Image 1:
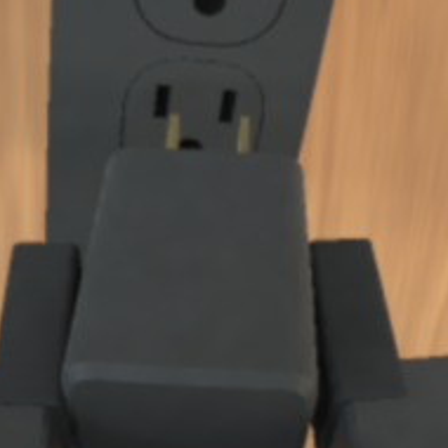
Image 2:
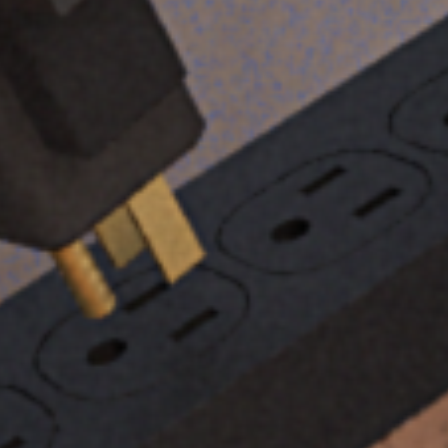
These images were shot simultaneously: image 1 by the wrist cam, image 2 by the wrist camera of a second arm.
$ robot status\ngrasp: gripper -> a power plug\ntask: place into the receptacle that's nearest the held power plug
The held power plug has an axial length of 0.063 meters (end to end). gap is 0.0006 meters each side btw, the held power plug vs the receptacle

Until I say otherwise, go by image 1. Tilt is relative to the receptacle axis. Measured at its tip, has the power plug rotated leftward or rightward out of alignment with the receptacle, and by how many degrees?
Rightward, 6°
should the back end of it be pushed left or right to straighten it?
right
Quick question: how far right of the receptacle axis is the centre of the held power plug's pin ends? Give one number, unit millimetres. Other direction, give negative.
2.8
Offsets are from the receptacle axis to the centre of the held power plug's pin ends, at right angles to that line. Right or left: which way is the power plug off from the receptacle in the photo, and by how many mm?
Right, 2.8 mm
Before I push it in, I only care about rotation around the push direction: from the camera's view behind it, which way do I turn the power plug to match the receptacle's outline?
Clockwise
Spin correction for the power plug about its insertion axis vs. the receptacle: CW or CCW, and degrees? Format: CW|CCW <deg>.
CW 6
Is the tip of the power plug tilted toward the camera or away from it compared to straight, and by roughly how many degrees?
Toward the camera, 2°
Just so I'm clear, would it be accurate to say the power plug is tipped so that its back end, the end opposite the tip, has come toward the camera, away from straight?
No
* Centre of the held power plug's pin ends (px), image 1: [208, 150]
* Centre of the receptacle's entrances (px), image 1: [191, 126]
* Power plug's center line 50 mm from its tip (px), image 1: [193, 367]
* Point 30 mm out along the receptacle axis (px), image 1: [199, 226]
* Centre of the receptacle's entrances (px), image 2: [140, 329]
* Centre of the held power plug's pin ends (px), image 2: [132, 285]
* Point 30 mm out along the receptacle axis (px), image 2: [63, 152]
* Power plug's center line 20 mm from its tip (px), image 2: [67, 166]
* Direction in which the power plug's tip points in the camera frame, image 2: [0.47, 0.82, 0.33]
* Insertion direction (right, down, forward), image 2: [0.38, 0.84, 0.39]
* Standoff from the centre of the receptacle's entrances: 8.4 mm
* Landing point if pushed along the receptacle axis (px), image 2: [153, 333]
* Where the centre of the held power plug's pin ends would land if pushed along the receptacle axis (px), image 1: [206, 125]
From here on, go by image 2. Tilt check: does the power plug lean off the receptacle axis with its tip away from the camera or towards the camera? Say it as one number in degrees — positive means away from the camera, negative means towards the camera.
-4
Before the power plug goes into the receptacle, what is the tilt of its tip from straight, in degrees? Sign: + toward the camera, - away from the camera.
+4°
